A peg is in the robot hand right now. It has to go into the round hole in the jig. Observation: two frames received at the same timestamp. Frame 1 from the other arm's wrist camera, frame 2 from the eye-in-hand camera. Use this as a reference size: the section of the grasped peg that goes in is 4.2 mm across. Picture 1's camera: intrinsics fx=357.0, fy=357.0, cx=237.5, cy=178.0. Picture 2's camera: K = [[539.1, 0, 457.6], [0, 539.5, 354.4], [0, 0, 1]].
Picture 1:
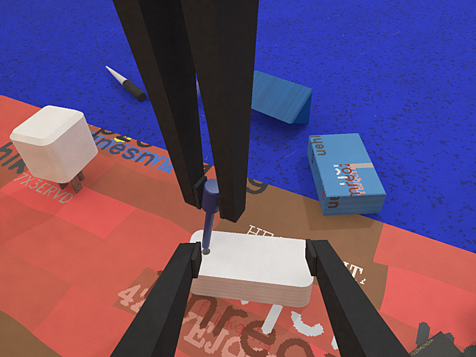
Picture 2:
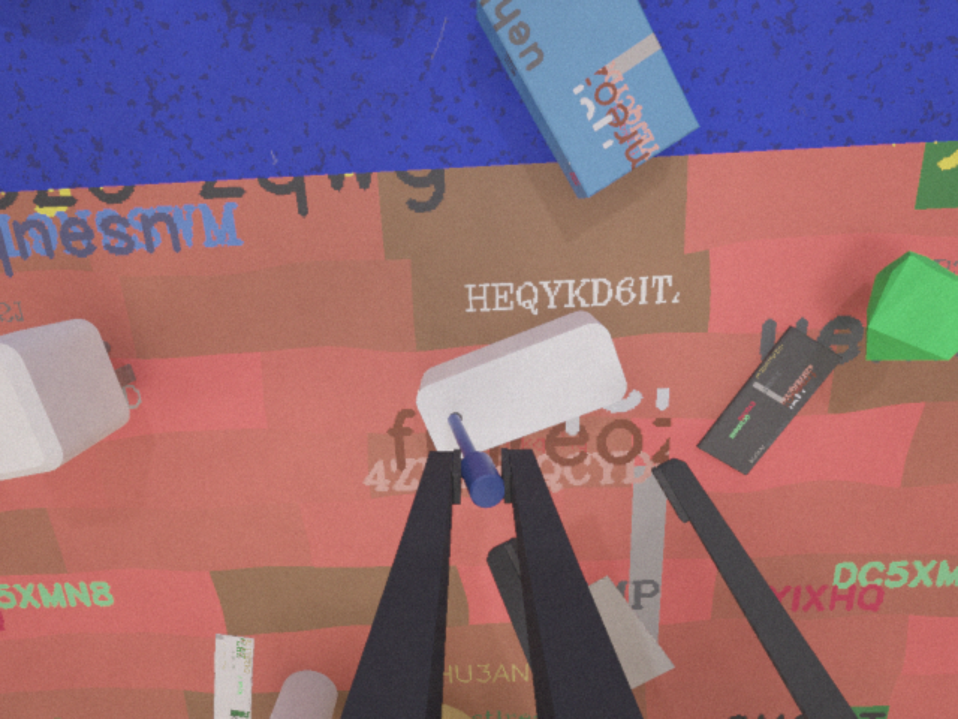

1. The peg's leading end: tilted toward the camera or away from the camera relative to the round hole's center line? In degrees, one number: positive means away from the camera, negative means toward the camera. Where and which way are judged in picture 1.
7
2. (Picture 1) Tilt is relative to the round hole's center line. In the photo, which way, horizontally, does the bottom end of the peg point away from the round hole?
Left
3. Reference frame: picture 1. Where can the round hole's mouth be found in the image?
[206, 251]
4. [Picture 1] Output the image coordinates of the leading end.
[205, 245]
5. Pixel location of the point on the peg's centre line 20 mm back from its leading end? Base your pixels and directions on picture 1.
[208, 224]
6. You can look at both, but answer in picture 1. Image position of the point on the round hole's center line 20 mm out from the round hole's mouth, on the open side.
[201, 227]
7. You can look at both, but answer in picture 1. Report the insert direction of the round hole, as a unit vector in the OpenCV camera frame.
[0.04, 0.73, 0.68]
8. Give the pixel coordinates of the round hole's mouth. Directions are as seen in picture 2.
[455, 418]
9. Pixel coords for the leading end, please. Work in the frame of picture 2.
[453, 419]
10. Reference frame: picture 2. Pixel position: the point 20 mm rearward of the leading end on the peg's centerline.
[465, 444]
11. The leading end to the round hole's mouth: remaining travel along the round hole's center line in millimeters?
3.3 mm
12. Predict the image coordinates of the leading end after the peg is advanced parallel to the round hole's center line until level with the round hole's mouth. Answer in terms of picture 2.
[453, 415]
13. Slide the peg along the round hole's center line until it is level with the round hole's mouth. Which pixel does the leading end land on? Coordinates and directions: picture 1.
[206, 249]
